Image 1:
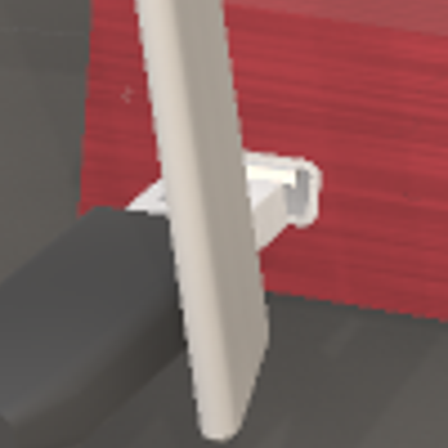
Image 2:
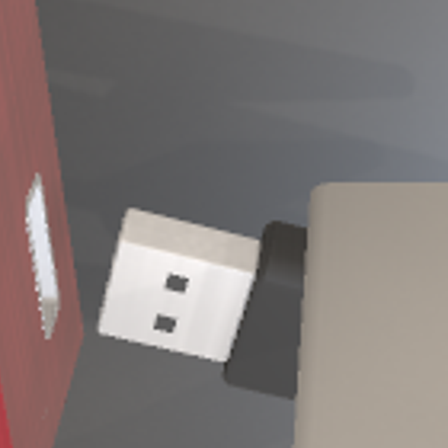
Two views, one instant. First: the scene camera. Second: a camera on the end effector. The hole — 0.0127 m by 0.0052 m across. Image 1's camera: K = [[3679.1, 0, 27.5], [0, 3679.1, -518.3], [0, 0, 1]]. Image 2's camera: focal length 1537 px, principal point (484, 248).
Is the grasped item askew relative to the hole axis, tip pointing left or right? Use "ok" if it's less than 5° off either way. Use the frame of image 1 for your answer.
right
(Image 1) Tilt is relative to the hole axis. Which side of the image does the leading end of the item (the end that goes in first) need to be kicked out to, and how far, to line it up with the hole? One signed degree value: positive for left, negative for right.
17°
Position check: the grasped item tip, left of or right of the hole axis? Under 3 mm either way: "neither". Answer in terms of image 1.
neither
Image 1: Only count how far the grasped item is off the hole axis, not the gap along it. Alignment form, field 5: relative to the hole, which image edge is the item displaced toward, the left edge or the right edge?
Left edge
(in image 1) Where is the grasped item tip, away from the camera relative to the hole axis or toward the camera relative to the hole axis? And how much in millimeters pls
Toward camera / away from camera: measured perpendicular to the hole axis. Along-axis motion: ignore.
toward, 1.8 mm
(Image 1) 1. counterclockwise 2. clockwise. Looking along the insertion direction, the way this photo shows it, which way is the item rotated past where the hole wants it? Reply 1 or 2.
1
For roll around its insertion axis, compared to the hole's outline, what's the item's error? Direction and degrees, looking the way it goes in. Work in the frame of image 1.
Counterclockwise 12°
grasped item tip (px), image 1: (229, 196)
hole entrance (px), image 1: (243, 183)
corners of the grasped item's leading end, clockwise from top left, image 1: (171, 167), (284, 180), (289, 225), (176, 212)
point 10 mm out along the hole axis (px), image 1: (225, 234)
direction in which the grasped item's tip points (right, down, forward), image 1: [0.51, -0.24, 0.83]
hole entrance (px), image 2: (42, 257)
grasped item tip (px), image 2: (111, 270)
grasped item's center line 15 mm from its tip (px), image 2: (276, 310)
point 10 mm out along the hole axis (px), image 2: (156, 255)
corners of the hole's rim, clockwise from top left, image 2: (38, 181), (57, 301), (47, 332), (27, 210)
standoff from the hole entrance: 6.2 mm
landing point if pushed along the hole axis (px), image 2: (39, 272)
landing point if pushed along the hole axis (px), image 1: (241, 165)
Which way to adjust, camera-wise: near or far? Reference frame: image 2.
Far.
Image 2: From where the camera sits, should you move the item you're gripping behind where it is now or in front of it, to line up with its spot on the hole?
Behind
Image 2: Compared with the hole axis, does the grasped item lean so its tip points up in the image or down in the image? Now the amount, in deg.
up, 15°
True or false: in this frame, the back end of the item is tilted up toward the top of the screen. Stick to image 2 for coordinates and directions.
False
